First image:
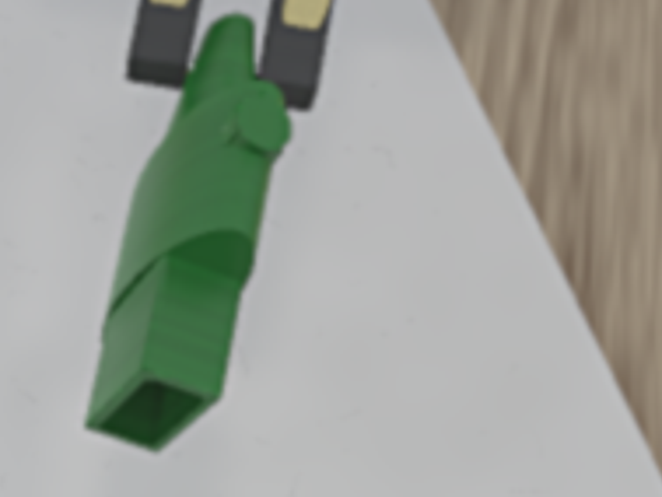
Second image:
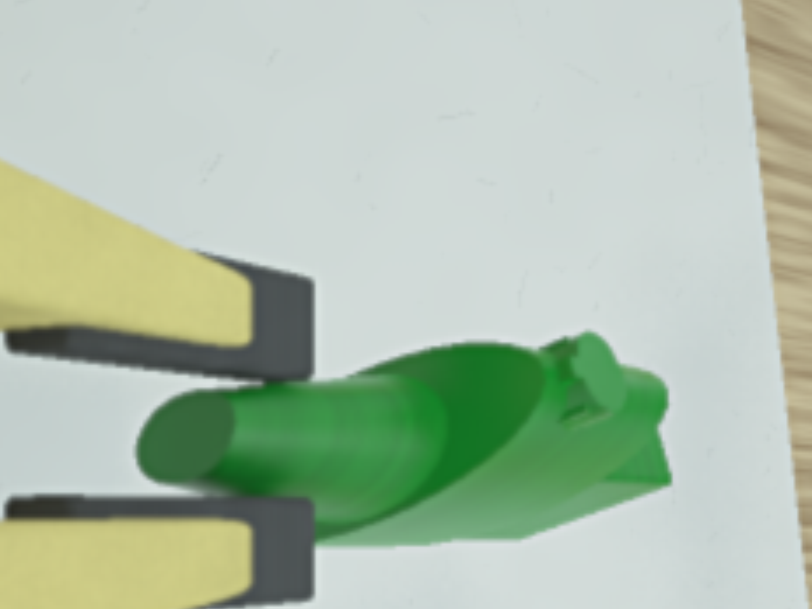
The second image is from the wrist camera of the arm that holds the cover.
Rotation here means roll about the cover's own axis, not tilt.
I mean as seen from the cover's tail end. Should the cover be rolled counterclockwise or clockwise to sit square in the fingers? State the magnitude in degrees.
Clockwise, 17.5°
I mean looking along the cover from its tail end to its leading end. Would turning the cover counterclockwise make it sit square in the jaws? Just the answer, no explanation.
No
